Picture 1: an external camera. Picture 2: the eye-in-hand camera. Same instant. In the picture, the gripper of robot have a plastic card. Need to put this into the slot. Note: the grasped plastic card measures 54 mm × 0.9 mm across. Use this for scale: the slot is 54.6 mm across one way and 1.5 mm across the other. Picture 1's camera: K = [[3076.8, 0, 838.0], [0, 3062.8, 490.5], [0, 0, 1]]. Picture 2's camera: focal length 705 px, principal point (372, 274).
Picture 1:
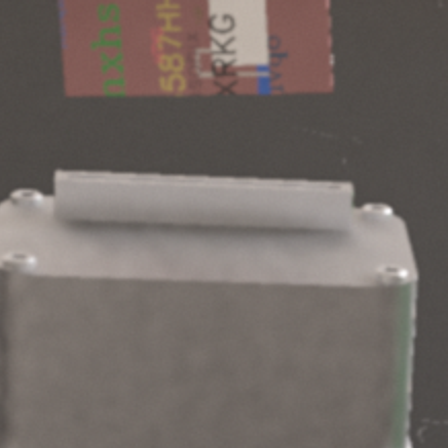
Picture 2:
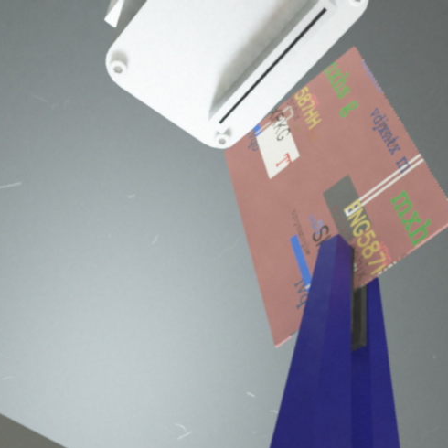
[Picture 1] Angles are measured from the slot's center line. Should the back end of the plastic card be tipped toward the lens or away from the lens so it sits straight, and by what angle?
Toward the lens, 7°
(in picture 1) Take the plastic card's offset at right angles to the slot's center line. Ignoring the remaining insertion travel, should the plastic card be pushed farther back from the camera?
No.
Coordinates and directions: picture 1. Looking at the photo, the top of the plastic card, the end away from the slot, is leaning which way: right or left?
left
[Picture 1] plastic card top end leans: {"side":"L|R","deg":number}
{"side":"L","deg":5}
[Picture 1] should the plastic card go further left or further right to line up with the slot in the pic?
further right
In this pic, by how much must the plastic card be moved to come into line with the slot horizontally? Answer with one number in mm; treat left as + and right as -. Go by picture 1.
-1.6 mm
